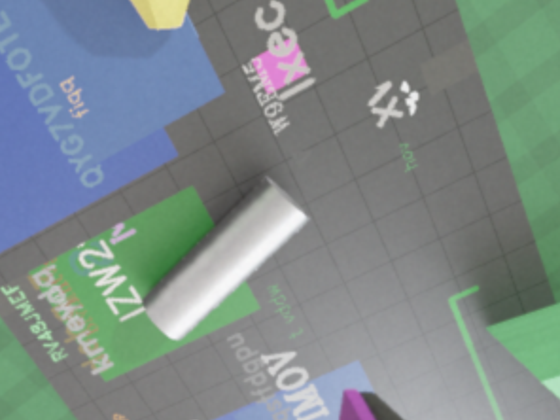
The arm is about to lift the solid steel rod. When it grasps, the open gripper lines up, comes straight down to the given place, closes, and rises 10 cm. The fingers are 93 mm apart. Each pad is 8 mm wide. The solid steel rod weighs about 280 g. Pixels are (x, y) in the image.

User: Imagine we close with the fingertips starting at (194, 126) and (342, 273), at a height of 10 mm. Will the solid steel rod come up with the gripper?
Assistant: Yes
